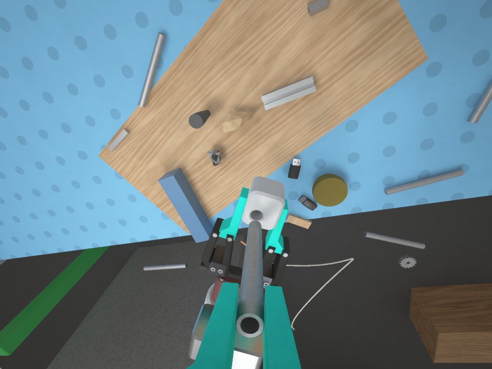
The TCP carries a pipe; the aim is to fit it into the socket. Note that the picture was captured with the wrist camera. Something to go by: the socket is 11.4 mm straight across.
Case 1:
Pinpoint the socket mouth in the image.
[256, 216]

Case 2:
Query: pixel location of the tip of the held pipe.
[255, 226]

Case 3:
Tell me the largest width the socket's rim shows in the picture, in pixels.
13

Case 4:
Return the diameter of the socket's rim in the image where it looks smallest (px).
10

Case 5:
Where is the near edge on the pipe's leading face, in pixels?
[255, 220]

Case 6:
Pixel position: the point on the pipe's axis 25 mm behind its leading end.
[254, 238]

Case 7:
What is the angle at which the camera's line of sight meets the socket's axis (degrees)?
39

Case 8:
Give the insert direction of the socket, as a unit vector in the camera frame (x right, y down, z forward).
[0.13, -0.51, 0.85]

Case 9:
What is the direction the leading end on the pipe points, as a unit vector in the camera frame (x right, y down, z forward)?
[0.06, -0.17, 0.98]

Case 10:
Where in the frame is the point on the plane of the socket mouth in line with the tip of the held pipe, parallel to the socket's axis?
[256, 218]

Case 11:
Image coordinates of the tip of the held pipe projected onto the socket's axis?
[255, 224]

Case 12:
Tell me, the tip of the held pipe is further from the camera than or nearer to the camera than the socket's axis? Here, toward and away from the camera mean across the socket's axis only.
further

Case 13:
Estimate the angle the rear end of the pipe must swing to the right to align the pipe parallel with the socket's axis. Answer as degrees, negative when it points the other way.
-2

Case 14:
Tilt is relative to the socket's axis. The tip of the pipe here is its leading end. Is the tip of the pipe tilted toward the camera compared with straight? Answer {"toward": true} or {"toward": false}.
{"toward": false}

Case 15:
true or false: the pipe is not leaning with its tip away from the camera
false

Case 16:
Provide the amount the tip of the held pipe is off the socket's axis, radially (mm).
2.1
